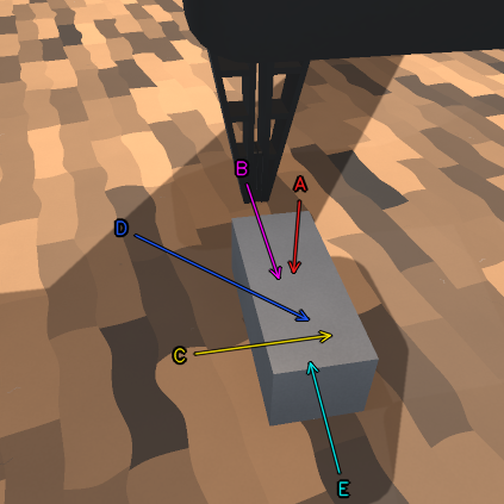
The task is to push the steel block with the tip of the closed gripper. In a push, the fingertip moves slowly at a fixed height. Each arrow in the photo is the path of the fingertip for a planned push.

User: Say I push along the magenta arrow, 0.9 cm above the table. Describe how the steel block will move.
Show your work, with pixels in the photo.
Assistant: The push goes from (246, 184) to (278, 278).
In the photo, it goes mostly down.
The center of mass is at (291, 305). Projected to the push's height, it's at (290, 312).
The push's line passes through the center of mass.
Pushing down, through the center of mass, slides it with almost no turn.
Answer: It slides along with almost no turn.
